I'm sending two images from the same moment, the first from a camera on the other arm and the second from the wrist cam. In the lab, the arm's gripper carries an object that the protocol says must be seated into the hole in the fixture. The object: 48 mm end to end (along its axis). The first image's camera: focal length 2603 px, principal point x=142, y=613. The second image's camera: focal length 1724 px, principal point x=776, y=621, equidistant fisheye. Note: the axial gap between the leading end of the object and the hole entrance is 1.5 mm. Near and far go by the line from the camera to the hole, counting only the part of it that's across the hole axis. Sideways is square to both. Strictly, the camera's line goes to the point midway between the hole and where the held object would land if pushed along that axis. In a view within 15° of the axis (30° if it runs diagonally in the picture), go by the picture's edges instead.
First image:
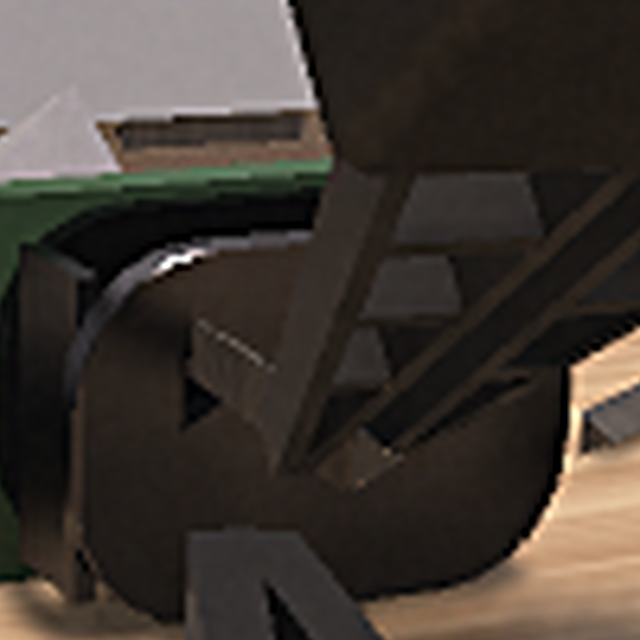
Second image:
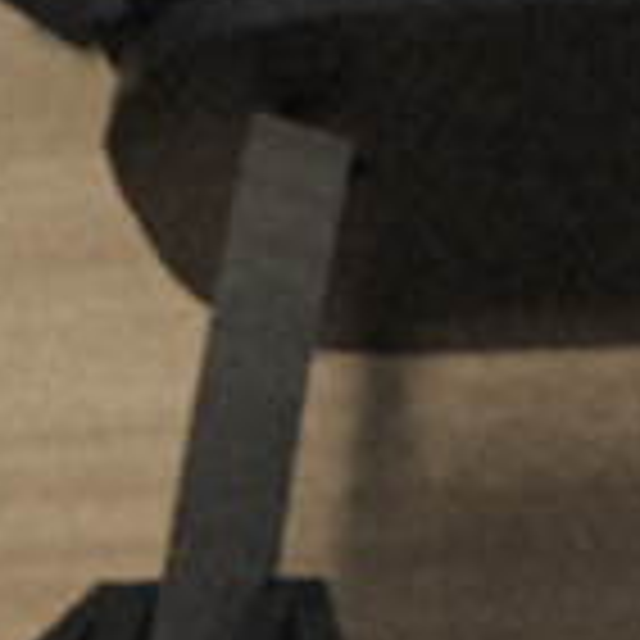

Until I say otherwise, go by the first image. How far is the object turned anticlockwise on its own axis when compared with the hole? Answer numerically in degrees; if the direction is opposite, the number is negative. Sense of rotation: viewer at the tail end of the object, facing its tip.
-2

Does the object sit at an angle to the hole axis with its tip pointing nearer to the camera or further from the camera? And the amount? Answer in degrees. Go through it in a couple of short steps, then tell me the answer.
Tip at x=206, y=345
30 mm back along its center line: x=303, y=414
If it were straight, that would be at x=322, y=410
The difference has a component of 14.5 px nearer to the camera
At about 7.55 px/mm, that's 14.5 / 7.55 = 1.9 mm
Its tail end leans asin(1.9 / 30) = 4° that way, so its tip points further from the camera
Answer: 4 degrees further

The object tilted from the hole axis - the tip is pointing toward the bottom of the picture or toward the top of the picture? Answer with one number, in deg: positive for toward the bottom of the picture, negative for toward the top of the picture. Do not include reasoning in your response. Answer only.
-3

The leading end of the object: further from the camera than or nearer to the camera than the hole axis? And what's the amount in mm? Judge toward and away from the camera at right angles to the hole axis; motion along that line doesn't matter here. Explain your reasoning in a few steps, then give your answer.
The first image: tip at x=206, y=345, hole at x=201, y=393
The second image: tip at x=295, y=139, hole at x=319, y=171
Let g be the gap along the axis, d the offset away from the first image's camera, and s the offset downward in the first image
s ≈ -5.4 mm
In the first image it looks -2.5 mm out along the axis: 0.5 g + 0.87 d + 0.01 s = -2.5
In the second image it looks -2.1 mm out along the axis: 0.84 g + 0.15 d + 0.53 s = -2.1
Solving: g = 1.6 mm, d = -3.7 mm
Answer: 3.7 mm nearer
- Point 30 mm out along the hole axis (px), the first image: x=315, y=462
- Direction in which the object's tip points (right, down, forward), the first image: [-0.34, -0.35, 0.88]
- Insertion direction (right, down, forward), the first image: [-0.41, -0.33, 0.85]
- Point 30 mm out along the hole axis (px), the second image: x=285, y=542
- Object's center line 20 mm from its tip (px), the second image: x=245, y=388
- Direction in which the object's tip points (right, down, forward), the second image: [0.05, -0.95, 0.32]
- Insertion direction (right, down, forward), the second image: [-0.03, -0.95, 0.32]
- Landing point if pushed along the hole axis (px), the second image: x=297, y=121
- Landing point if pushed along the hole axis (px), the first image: x=201, y=342
